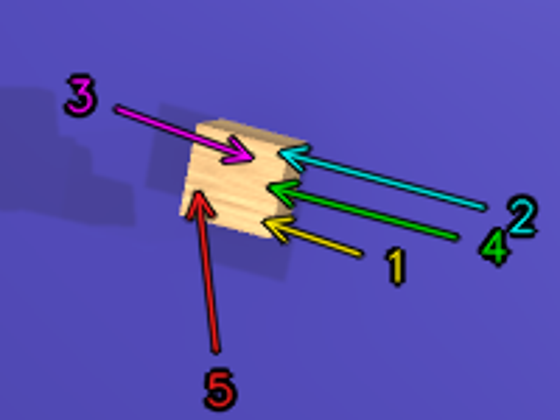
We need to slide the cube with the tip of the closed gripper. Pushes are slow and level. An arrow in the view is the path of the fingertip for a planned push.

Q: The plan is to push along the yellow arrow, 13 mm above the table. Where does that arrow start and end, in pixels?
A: From (359, 254) to (266, 222)

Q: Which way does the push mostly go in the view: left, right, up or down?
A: left

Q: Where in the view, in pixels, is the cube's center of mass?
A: (245, 176)

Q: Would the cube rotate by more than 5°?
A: Yes.
